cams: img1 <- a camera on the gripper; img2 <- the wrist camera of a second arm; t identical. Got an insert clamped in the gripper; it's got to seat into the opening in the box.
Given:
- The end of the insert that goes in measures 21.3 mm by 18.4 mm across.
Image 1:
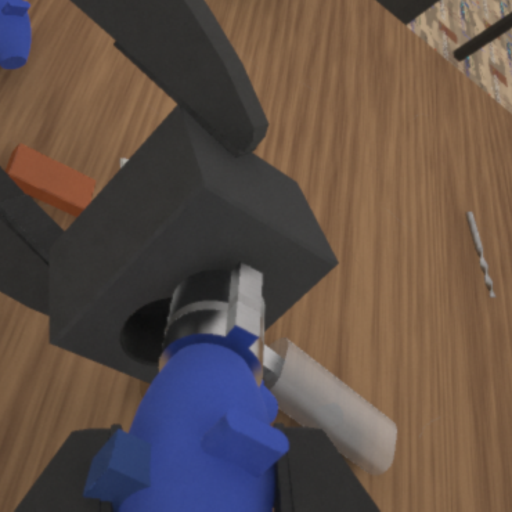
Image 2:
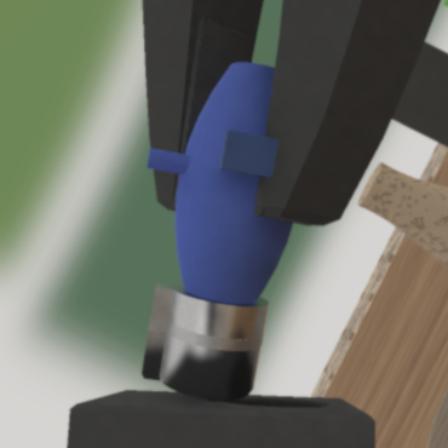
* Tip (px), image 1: (218,304)
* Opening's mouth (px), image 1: (168,333)
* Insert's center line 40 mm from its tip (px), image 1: (195,492)
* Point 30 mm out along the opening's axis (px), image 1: (193,467)
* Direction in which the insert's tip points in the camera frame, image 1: [0.10, -0.49, 0.87]
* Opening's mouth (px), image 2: (276,402)
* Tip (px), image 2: (205,382)
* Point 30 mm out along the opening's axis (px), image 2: (280,243)
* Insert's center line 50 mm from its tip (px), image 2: (251,118)
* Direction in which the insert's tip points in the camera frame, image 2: [-0.17, 0.98, 0.10]
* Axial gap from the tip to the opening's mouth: 3 mm
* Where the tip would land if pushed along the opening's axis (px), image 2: (204,399)
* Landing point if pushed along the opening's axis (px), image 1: (215,293)
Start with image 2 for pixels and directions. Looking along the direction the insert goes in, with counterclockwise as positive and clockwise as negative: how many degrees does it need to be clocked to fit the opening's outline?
-10°
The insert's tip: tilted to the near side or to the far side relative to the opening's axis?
Far side
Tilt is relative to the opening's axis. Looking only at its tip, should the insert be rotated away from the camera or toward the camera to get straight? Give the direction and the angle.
Toward the camera, 15°
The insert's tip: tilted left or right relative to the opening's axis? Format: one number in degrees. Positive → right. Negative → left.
-8
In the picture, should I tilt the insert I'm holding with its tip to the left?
No
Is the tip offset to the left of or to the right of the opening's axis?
Left
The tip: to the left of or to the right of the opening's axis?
Left
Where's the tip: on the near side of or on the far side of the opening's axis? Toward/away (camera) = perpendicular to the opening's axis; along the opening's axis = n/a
Far side
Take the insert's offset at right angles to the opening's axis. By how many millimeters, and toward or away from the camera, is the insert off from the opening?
2 mm away from the camera.
